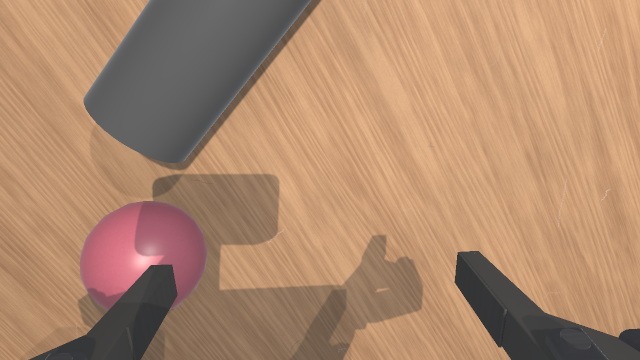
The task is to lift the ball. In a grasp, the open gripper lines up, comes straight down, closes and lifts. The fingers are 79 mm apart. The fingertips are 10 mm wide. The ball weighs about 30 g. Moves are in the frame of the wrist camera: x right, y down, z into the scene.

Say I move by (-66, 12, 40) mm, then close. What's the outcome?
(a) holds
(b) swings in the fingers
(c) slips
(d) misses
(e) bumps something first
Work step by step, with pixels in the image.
Open fingertips: (48, 281) and (249, 272)
Their height above the table: 28 mm
Way in: clear.
The fingers overlap it by 18 mm from their tips.
Width at the pads: 43 mm
Once gripped, the pads press on it about 15° from head-on.
Weight: about 30 g
Center of mass: (148, 257), 6 mm horizontally from the middle of where it's gripped
The pads can hold that.
Answer: a
